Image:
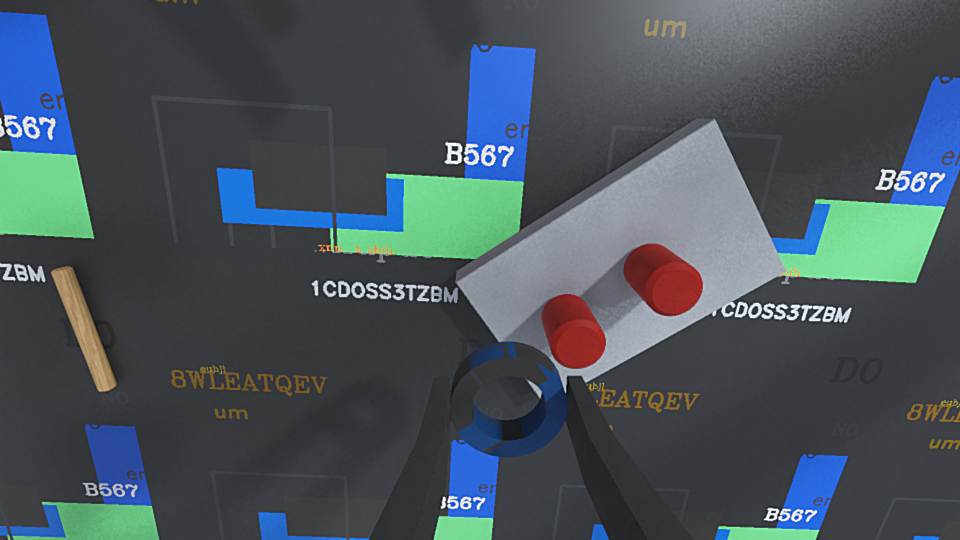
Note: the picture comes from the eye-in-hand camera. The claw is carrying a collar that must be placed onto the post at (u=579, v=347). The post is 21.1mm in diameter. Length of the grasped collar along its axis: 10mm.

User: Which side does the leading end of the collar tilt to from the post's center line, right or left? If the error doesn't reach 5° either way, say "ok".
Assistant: ok

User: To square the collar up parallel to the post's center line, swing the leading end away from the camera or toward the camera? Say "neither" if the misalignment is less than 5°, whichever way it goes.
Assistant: neither

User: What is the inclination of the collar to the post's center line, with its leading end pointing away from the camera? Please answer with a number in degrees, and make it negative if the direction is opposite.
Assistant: 0

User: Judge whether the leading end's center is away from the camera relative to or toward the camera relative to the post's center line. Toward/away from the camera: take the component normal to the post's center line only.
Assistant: toward

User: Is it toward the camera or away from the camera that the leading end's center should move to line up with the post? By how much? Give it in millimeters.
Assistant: 11 mm away
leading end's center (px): (506, 390)
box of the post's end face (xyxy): [556, 326, 602, 367]
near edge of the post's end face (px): (574, 327)
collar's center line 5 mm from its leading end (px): (507, 399)
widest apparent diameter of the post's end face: 46 px
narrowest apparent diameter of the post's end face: 40 px
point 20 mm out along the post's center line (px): (592, 376)
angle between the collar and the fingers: 0°
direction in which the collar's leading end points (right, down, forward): [-0.01, -0.32, 0.95]
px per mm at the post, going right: 2.7
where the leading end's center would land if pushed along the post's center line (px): (500, 340)
